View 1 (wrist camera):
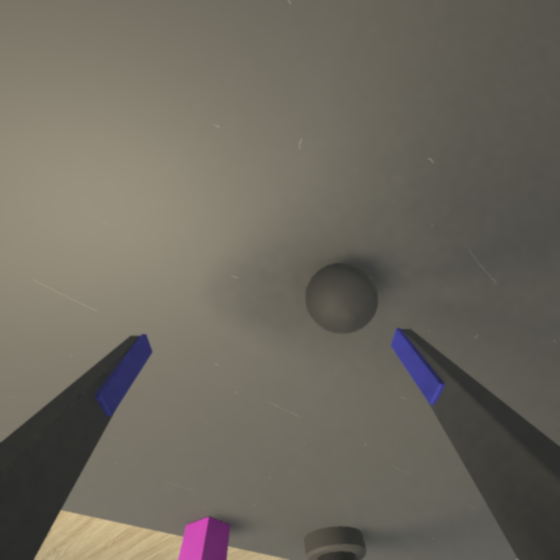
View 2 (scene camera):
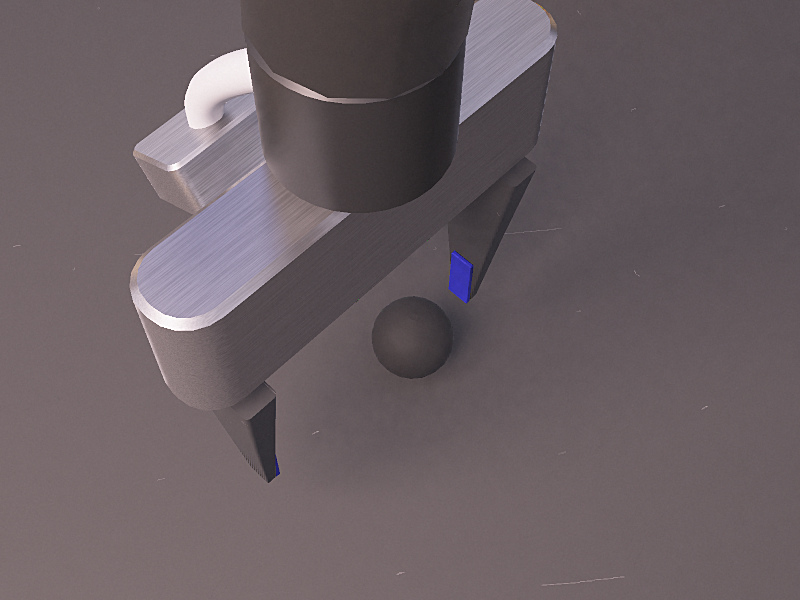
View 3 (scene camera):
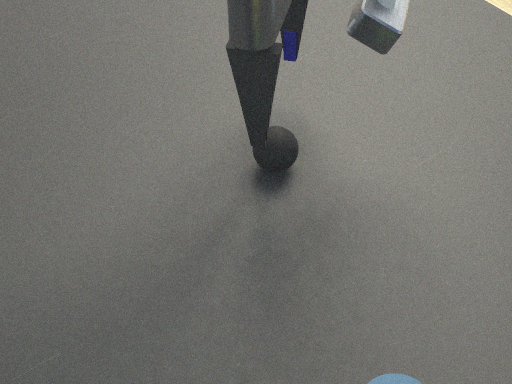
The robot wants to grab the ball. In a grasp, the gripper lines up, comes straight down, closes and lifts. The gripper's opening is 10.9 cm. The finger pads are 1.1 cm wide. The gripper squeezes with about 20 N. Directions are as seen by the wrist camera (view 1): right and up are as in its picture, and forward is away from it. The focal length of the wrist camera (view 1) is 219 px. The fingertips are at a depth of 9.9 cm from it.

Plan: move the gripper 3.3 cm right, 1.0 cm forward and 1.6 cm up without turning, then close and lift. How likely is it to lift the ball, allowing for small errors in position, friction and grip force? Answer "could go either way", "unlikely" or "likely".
could go either way
